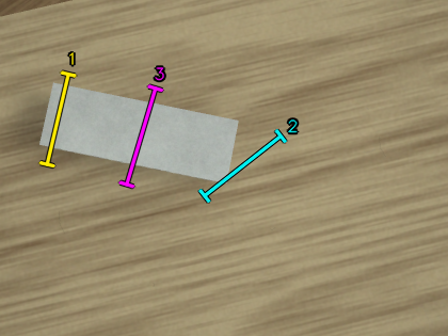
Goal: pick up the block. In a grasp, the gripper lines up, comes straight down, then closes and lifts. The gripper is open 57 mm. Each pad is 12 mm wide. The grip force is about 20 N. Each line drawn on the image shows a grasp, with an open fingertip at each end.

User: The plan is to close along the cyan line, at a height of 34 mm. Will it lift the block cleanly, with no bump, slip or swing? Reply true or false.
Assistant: false
